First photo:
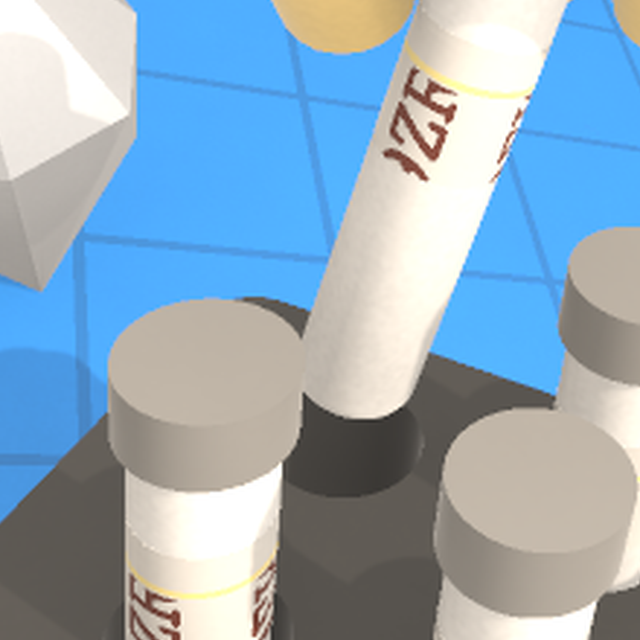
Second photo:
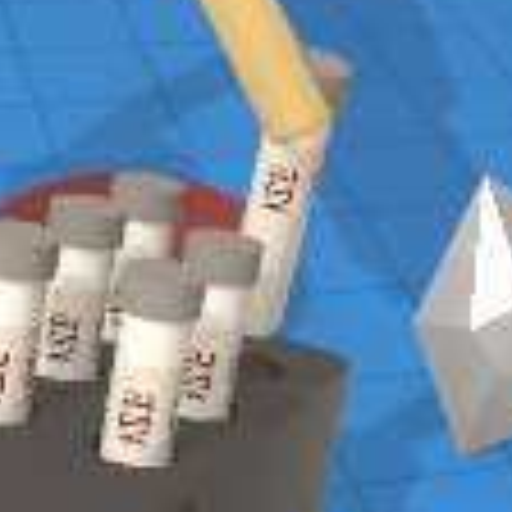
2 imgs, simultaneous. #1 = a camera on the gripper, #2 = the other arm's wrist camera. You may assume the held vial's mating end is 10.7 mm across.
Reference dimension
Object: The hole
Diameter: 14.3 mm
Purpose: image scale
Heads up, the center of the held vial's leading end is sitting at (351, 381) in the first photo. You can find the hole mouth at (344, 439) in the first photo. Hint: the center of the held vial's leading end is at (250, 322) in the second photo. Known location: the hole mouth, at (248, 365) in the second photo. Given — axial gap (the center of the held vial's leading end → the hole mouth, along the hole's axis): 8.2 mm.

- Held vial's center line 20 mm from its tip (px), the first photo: (419, 199)
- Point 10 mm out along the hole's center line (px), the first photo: (352, 356)
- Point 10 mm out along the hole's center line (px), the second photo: (258, 313)
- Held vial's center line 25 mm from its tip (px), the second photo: (280, 199)
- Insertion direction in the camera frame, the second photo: [-0.19, 0.96, 0.22]
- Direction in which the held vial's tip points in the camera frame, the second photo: [-0.25, 0.88, 0.41]
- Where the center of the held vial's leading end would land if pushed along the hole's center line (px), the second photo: (242, 365)
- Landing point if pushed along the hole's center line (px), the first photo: (345, 448)

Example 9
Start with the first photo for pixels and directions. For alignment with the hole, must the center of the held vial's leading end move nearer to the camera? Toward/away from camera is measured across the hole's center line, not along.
No

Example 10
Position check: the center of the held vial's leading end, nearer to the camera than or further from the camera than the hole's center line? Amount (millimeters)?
Nearer, 1.2 mm

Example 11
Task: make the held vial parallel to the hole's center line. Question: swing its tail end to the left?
Yes

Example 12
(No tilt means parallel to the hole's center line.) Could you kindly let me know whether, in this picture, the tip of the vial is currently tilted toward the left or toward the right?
The tip is tilted toward the left.

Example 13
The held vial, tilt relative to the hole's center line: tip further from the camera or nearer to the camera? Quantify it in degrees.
Nearer, 2.0 degrees

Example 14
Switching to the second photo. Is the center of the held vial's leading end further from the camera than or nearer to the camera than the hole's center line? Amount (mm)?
Nearer, 0.3 mm
